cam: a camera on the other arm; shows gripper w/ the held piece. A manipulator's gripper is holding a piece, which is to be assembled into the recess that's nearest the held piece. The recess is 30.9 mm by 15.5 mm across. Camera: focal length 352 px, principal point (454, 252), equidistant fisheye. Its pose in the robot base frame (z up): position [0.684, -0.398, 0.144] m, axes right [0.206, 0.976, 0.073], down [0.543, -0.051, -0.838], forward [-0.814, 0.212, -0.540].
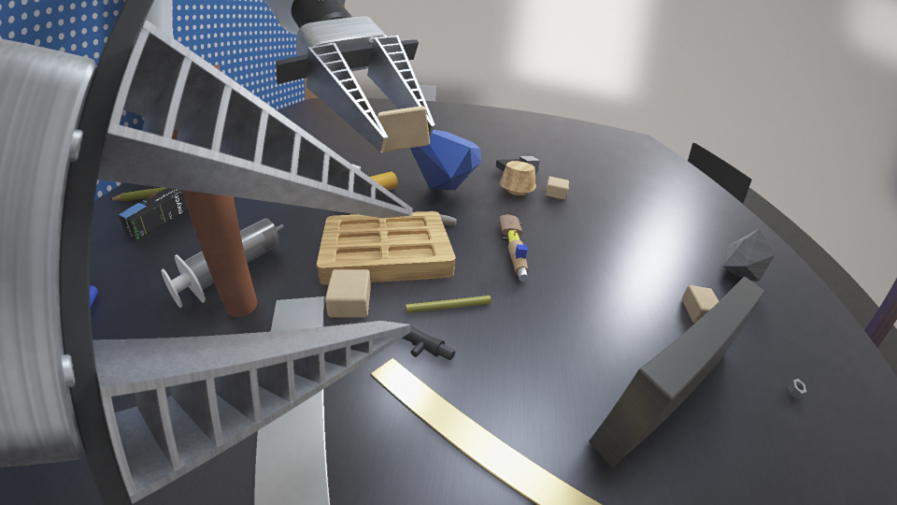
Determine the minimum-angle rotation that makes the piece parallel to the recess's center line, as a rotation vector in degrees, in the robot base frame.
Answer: [-9, 4, 0]
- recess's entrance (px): (408, 235)

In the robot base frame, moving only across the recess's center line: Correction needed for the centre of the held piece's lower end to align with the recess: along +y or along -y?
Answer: +y
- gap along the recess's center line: 67.5 mm

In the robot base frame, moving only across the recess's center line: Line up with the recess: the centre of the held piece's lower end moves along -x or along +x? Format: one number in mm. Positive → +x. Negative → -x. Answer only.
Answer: -2.1

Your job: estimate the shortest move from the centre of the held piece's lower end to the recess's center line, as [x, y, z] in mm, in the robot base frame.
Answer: [-2.1, 2.4, 0.0]
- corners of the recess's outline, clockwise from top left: (386, 230), (427, 229), (430, 239), (387, 241)

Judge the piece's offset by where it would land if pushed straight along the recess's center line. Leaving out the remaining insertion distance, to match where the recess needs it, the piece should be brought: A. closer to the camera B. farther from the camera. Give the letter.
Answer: B

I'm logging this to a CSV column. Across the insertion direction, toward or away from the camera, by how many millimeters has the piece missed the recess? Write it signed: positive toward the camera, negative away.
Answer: 2.4

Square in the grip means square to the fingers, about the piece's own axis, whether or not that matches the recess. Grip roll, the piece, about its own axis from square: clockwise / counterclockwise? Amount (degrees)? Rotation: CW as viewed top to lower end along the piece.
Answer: 30° clockwise

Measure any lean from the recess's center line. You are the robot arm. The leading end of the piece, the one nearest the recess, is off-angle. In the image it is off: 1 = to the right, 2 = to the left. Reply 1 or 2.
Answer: 1

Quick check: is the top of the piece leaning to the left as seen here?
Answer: Yes.
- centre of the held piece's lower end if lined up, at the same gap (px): (409, 145)
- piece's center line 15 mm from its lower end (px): (403, 123)
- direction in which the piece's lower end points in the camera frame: [0.09, 0.86, 0.51]
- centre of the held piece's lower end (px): (406, 146)
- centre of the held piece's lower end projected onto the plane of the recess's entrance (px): (405, 236)
